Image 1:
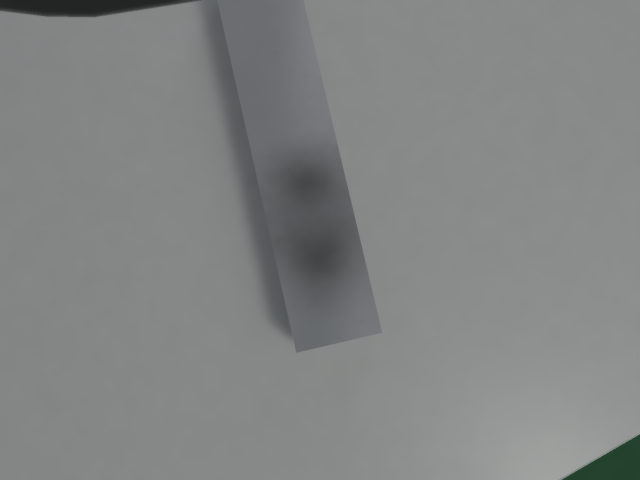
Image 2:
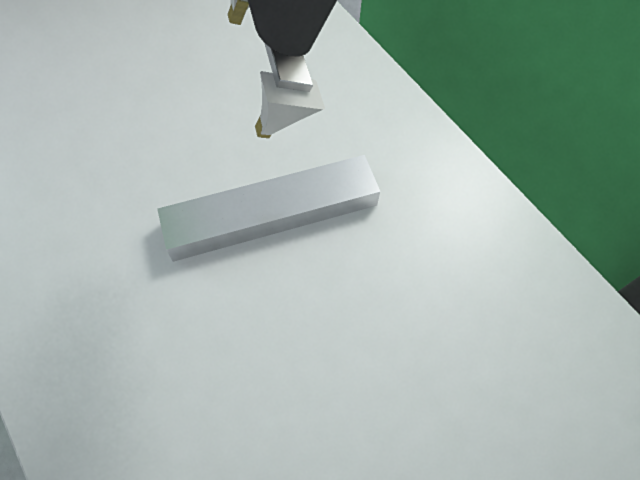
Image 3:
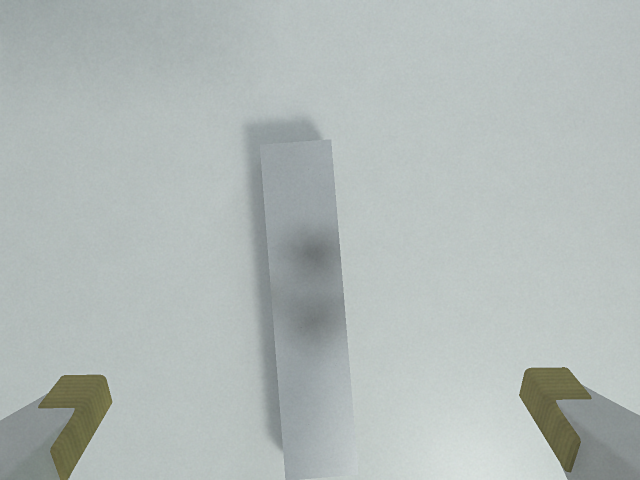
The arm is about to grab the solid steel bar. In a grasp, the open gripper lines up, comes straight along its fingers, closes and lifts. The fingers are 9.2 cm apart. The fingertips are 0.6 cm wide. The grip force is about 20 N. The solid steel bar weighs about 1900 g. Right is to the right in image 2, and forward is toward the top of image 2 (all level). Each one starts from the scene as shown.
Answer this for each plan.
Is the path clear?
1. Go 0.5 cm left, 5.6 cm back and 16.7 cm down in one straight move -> No
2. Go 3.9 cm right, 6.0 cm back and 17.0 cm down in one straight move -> No
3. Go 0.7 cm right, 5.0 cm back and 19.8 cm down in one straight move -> No
